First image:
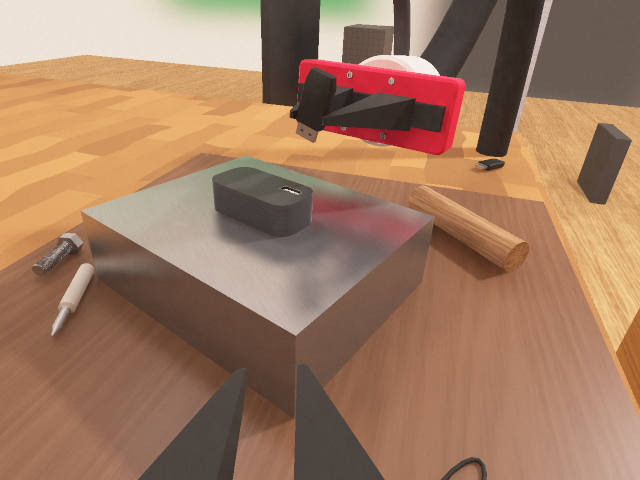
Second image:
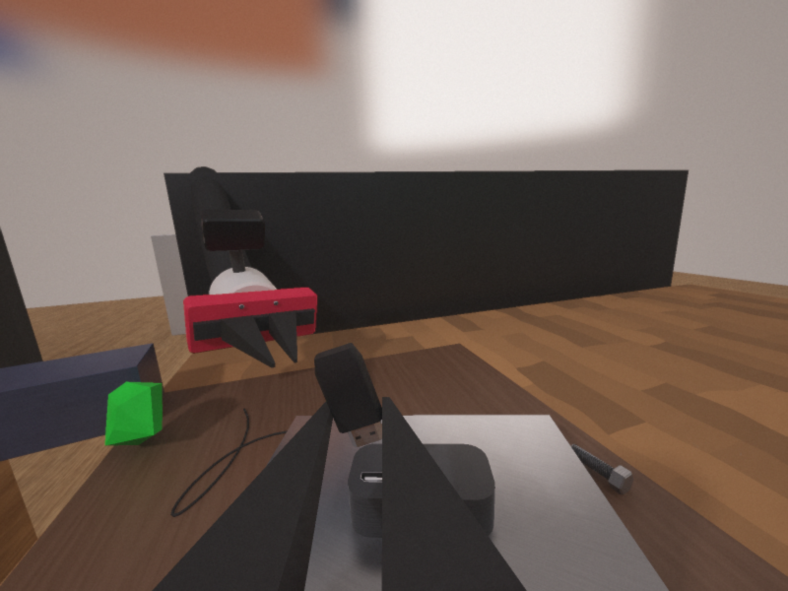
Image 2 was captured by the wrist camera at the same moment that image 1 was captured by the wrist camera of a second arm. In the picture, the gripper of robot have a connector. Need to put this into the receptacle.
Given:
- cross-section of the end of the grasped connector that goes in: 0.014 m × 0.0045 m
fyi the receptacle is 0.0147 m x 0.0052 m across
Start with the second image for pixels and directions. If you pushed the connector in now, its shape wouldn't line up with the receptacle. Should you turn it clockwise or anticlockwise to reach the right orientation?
Turn it clockwise.
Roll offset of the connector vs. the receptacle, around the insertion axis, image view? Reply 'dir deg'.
ccw 6
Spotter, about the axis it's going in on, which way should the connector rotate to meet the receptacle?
Clockwise
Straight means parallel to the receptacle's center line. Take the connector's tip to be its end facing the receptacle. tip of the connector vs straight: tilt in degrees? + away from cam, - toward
-2°
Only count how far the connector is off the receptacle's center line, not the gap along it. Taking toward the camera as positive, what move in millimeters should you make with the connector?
-14.5 mm
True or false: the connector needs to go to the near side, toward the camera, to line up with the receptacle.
False
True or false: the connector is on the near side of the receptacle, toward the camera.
True
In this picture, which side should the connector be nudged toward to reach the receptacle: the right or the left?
It should be nudged toward the right.
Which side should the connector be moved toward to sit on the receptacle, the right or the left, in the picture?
right
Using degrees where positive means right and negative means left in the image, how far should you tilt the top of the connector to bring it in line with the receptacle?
16°
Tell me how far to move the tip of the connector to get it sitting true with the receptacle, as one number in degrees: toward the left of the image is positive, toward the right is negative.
16°
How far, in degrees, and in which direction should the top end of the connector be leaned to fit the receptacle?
16° to the right
